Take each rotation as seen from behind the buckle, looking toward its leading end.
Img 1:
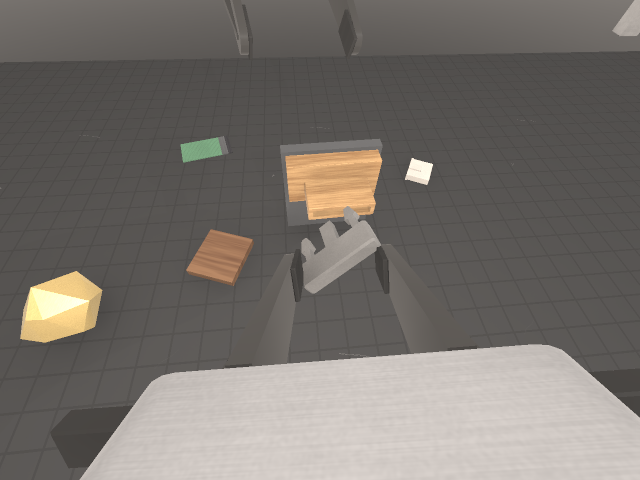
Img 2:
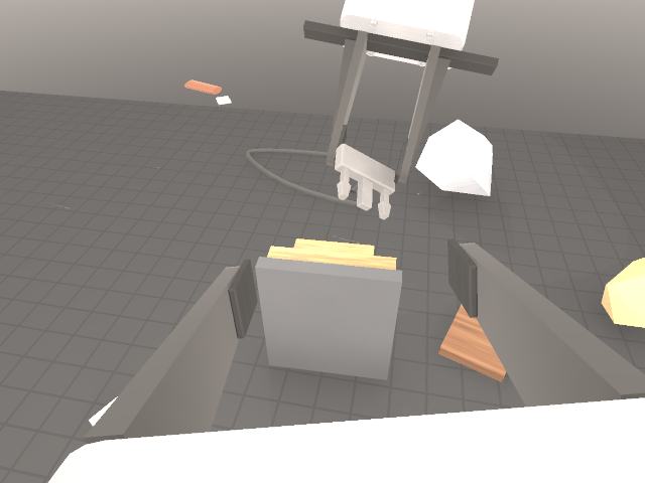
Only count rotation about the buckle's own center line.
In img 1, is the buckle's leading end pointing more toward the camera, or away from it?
Away

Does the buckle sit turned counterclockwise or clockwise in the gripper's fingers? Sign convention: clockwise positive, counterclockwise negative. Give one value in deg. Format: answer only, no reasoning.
-31
